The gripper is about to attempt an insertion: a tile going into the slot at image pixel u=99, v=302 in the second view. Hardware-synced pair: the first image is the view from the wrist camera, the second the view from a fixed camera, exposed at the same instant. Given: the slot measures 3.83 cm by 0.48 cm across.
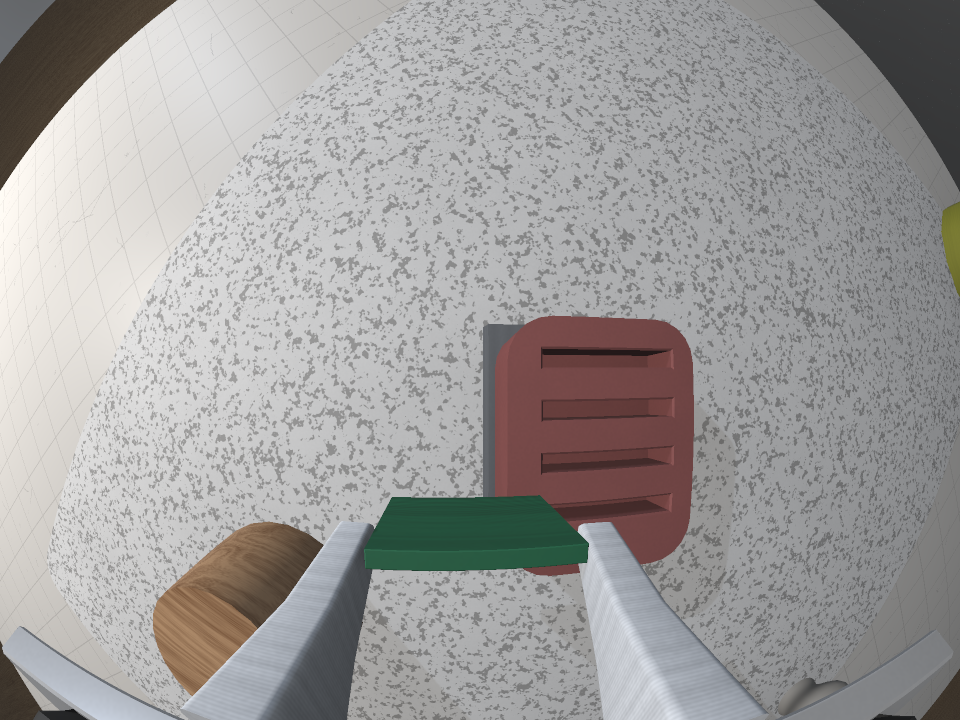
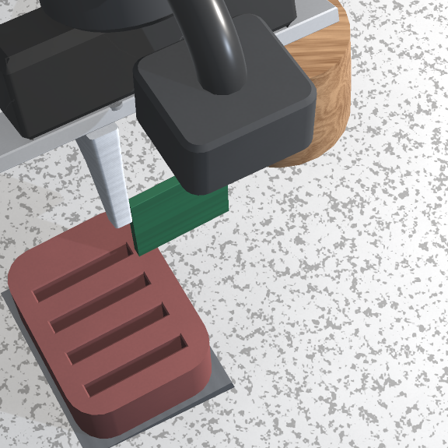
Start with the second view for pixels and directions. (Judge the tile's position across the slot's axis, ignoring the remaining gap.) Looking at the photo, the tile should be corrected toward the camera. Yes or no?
Yes
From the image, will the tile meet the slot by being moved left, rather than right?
Yes
